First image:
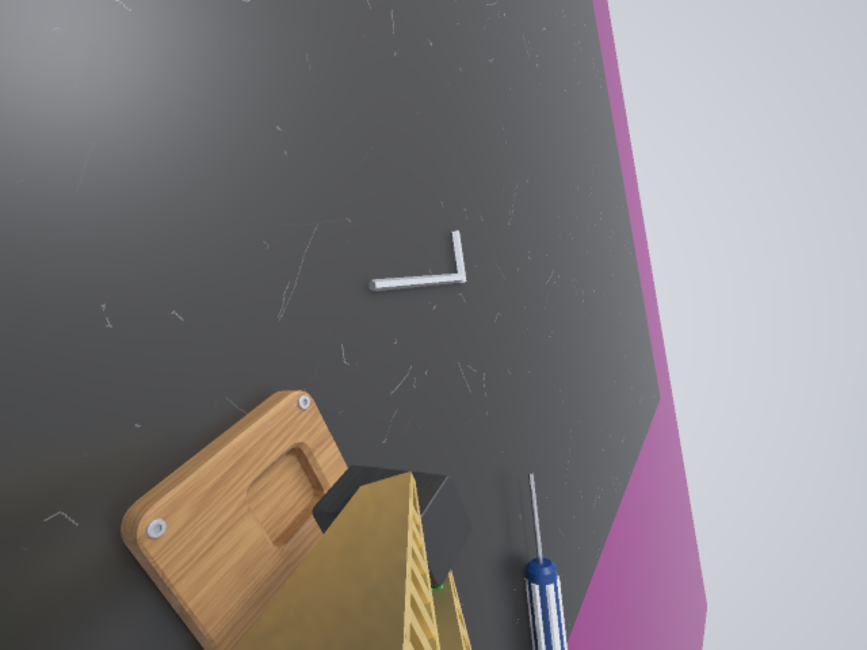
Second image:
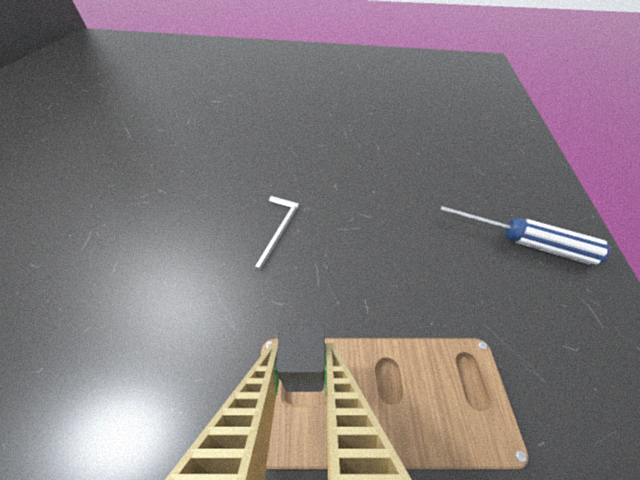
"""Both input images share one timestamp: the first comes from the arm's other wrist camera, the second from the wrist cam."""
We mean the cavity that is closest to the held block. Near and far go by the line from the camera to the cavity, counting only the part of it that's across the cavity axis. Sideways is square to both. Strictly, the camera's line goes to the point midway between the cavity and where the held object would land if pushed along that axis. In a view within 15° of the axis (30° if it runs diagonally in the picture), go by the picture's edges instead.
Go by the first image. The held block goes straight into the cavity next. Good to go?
Yes. It's lined up and straight, so guide it straight in.
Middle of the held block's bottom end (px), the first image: [345, 510]
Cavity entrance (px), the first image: [292, 496]
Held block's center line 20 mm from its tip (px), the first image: [391, 519]
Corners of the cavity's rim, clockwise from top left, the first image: [245, 494], [301, 442], [331, 497], [281, 553]
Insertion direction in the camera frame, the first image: [-0.81, 0.09, 0.58]
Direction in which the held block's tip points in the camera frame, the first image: [-0.81, 0.09, 0.58]
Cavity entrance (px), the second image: [305, 379]
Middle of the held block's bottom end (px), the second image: [304, 370]
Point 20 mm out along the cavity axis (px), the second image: [304, 372]
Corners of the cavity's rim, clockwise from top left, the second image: [286, 358], [326, 358], [327, 403], [283, 403]
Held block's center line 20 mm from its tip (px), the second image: [303, 360]
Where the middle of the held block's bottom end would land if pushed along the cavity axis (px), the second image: [306, 382]
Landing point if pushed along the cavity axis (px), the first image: [289, 499]

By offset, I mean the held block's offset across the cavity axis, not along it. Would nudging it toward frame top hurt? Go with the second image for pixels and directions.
No

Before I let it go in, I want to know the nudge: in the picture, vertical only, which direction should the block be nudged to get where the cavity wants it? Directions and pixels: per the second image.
Up
